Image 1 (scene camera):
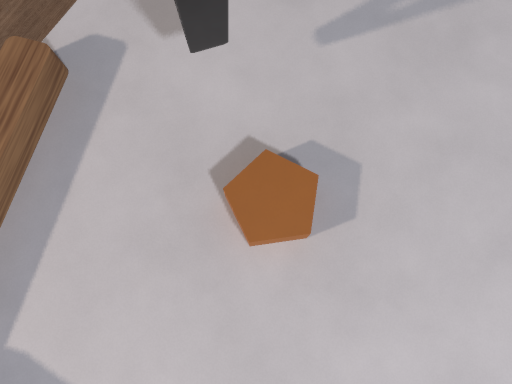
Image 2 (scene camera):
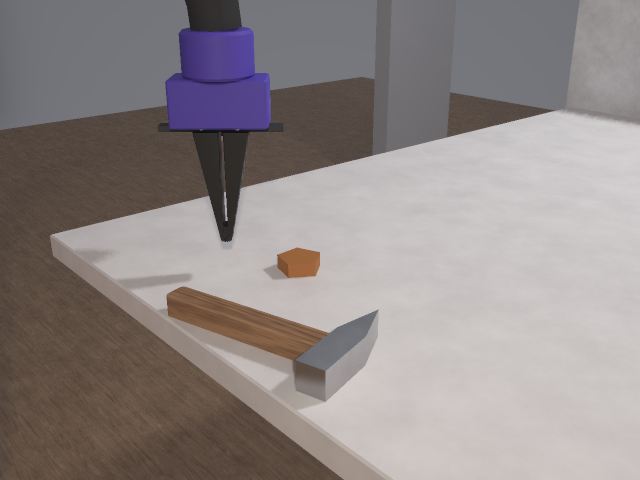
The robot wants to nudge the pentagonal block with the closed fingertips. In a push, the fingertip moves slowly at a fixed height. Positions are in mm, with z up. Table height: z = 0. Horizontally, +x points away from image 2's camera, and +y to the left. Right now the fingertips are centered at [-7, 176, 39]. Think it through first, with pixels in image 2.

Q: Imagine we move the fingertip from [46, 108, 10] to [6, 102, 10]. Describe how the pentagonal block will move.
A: Center of mass: [299, 262]
Path: [294, 245] to [299, 258]
The line of the push goes through the center of mass.
That leaves almost no lever to turn it.
Answer: It slides along with almost no turn.
